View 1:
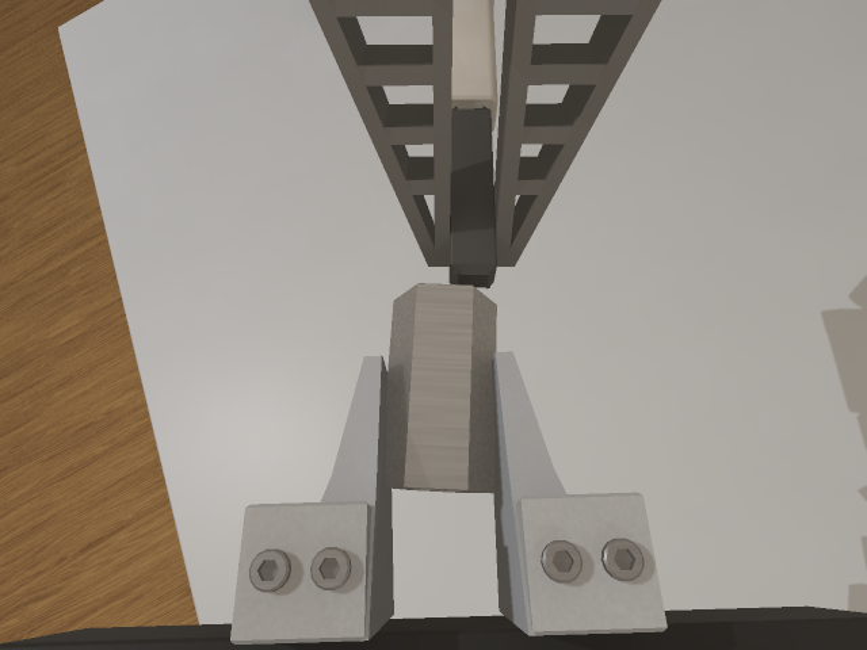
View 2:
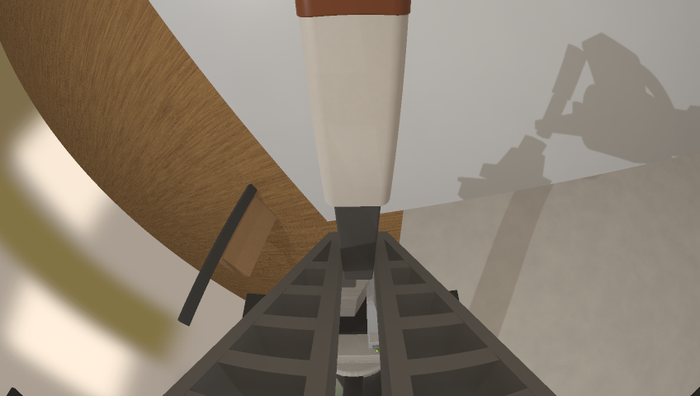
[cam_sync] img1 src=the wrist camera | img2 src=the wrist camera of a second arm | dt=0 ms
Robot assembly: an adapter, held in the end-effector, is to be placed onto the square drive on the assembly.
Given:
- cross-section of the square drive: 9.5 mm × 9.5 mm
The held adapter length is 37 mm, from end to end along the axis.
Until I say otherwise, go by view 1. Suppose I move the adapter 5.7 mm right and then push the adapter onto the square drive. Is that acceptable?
Not yet. Swing the adapter's tail end 3° right and 3° closer to the camera, pivoting on its leading end. Then make that move, and slide it straight on.

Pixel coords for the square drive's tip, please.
(472, 281)

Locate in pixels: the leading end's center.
(445, 301)

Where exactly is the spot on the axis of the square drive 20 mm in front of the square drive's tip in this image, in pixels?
(474, 375)

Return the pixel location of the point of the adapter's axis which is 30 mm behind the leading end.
(438, 452)

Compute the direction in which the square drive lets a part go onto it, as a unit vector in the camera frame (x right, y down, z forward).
[0.01, -0.93, 0.37]

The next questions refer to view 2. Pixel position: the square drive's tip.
(358, 268)

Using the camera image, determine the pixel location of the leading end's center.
(342, 274)

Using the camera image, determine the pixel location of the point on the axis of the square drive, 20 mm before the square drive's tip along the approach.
(358, 287)

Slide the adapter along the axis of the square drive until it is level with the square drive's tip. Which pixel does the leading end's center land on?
(341, 269)

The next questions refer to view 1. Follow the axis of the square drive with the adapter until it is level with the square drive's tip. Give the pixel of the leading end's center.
(445, 281)

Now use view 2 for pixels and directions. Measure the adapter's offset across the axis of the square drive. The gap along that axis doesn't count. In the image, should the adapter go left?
No
